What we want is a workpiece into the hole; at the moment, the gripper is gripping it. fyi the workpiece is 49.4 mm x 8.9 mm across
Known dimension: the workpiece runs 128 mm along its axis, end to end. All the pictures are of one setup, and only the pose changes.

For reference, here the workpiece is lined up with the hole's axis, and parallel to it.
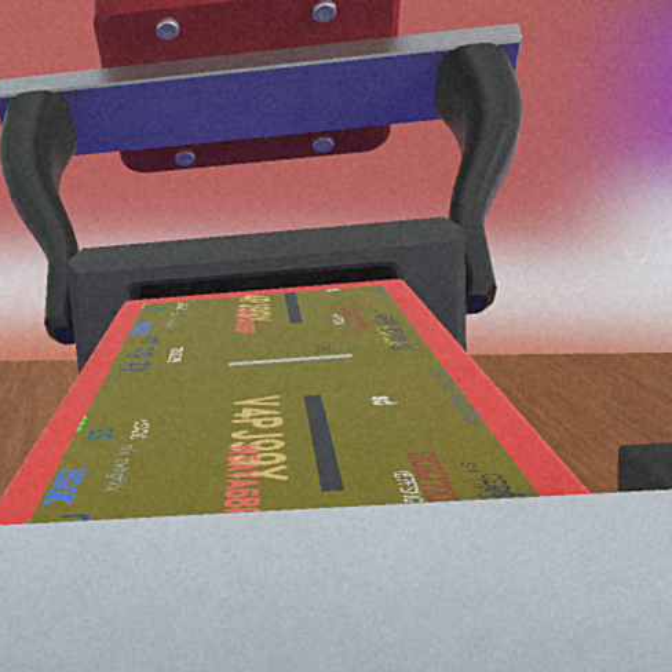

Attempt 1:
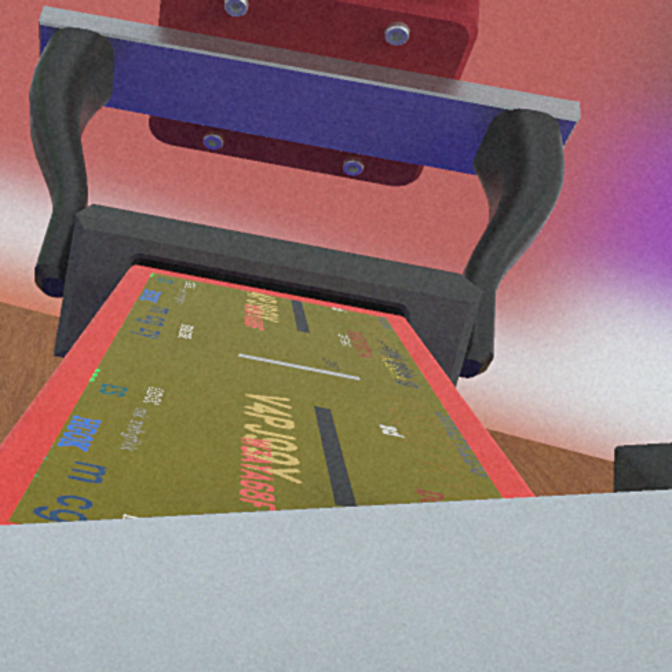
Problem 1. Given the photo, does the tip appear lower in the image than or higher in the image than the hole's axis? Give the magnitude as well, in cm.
lower, 0.01 cm
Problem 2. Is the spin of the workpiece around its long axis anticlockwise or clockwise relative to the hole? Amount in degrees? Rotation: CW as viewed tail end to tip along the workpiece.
0°
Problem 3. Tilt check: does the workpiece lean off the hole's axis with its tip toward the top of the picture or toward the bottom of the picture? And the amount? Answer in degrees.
0°
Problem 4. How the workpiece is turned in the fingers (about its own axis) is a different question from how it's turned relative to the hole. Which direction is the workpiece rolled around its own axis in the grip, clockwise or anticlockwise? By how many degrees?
clockwise, 16°
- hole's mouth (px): x=262, y=308
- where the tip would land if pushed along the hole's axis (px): x=262, y=309

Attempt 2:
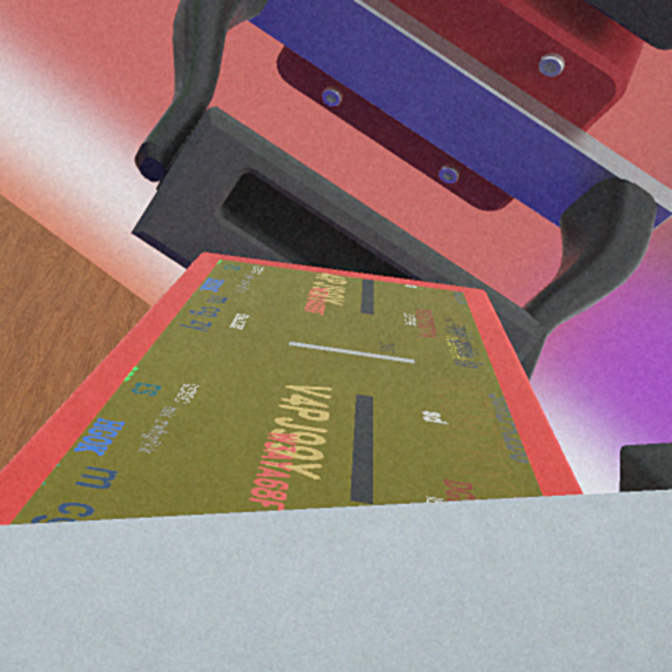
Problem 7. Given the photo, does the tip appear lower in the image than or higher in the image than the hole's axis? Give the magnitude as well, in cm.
lower, 0.31 cm
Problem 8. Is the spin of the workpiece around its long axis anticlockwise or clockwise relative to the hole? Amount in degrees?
anticlockwise, 26°
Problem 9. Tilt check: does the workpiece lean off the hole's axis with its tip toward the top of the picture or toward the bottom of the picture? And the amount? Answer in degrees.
up, 1°
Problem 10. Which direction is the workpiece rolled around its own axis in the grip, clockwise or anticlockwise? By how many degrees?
clockwise, 12°
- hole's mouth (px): x=344, y=266
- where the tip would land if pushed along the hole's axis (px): x=333, y=283

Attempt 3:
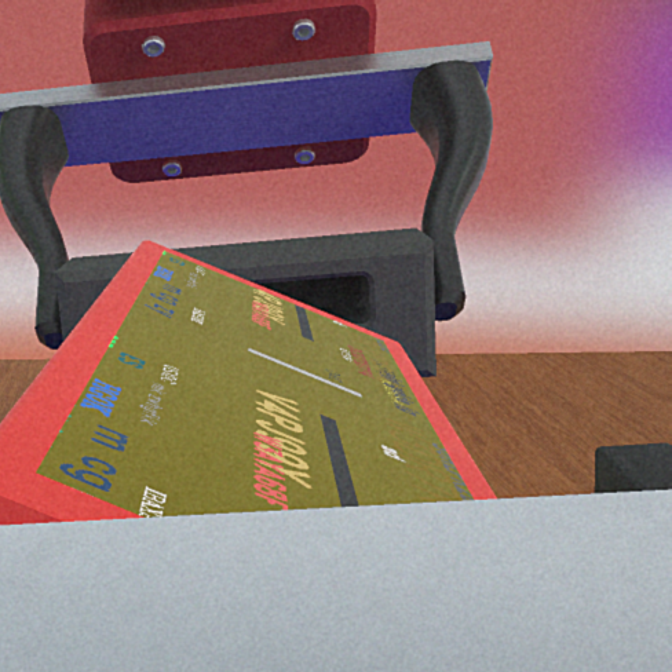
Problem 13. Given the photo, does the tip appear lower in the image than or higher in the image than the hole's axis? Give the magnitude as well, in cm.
higher, 0.35 cm
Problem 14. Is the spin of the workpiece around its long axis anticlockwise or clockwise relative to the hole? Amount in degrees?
clockwise, 27°
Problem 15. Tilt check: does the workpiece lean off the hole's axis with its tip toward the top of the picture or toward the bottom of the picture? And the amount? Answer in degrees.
0°
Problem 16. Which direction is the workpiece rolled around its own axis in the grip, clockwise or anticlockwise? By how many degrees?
clockwise, 27°
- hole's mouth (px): x=241, y=309
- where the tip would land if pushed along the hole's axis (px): x=261, y=292

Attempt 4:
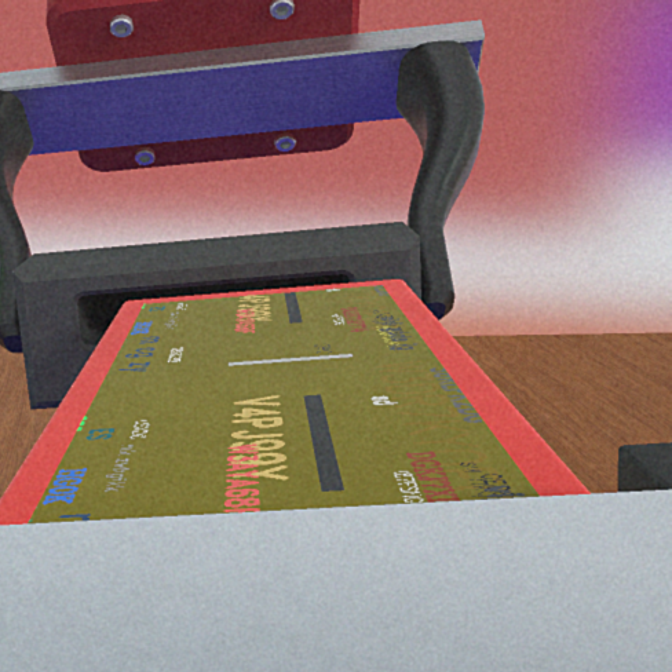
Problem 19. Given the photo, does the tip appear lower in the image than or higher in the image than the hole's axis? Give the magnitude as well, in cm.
higher, 0.09 cm
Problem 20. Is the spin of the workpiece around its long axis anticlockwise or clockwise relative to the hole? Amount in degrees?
0°
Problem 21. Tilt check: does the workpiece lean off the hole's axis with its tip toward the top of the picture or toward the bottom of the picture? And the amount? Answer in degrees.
down, 1°
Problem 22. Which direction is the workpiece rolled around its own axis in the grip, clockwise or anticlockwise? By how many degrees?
0°
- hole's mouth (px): x=213, y=311
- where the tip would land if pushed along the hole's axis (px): x=262, y=307

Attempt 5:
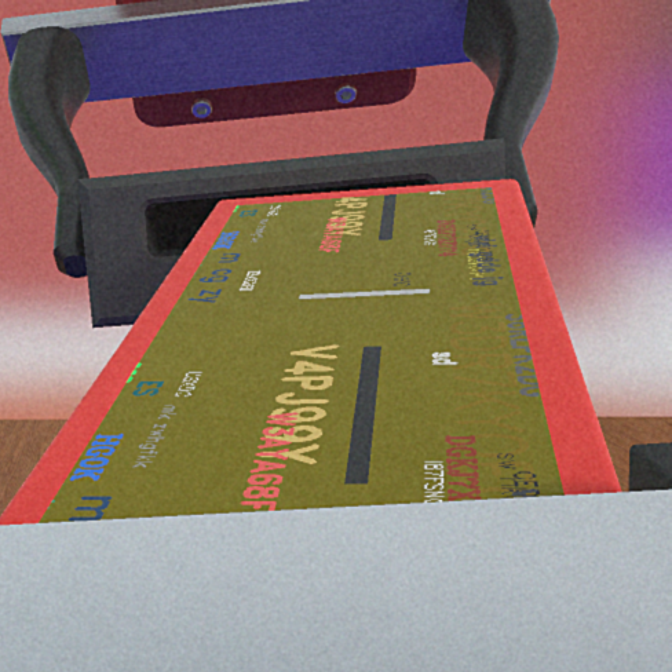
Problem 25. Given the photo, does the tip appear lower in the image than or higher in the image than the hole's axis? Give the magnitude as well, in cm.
higher, 0.08 cm
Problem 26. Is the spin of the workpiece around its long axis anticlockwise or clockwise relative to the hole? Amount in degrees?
0°
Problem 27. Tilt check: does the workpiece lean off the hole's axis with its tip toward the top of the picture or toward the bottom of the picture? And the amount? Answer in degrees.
up, 12°
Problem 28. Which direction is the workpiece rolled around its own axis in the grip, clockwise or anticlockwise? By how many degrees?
anticlockwise, 1°
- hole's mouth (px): x=287, y=218
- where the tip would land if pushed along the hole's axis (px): x=359, y=214

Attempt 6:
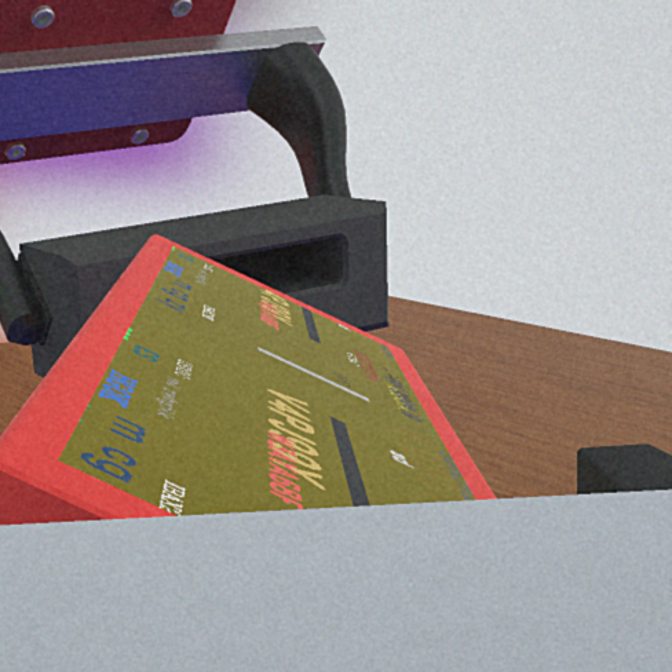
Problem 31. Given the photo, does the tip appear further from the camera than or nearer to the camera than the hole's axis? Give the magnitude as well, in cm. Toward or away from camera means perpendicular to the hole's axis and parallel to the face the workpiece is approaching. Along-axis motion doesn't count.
nearer, 0.74 cm
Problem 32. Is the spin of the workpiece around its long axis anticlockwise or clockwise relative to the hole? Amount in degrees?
clockwise, 30°
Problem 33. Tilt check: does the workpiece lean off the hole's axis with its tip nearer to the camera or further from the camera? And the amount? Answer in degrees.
further, 31°
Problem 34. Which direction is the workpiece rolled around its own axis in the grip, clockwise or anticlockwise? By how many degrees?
clockwise, 30°
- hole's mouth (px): x=241, y=279
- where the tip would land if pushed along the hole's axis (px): x=203, y=296

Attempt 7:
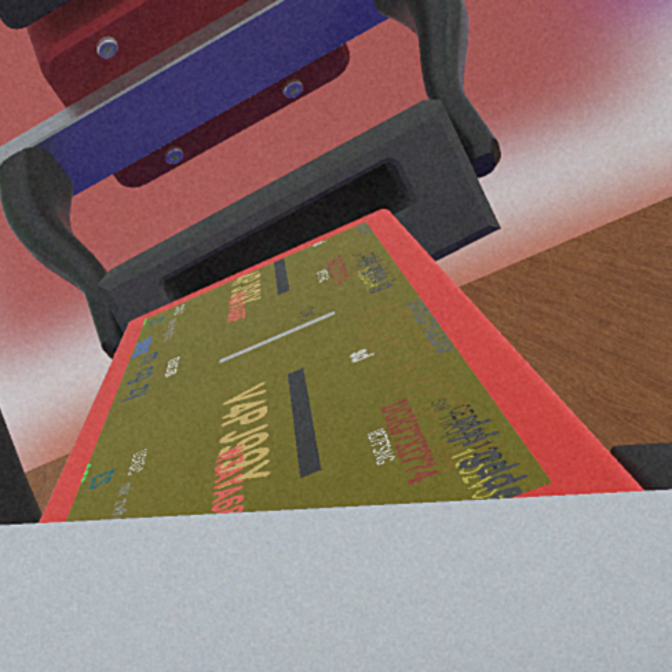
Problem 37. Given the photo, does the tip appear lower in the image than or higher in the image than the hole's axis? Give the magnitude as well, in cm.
lower, 0.49 cm
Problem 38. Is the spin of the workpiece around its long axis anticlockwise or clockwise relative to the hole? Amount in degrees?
clockwise, 4°
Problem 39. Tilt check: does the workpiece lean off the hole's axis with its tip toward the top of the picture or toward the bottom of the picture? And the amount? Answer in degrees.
up, 2°
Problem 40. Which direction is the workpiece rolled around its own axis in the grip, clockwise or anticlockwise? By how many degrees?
anticlockwise, 20°
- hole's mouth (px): x=284, y=245
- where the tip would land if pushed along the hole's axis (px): x=261, y=269
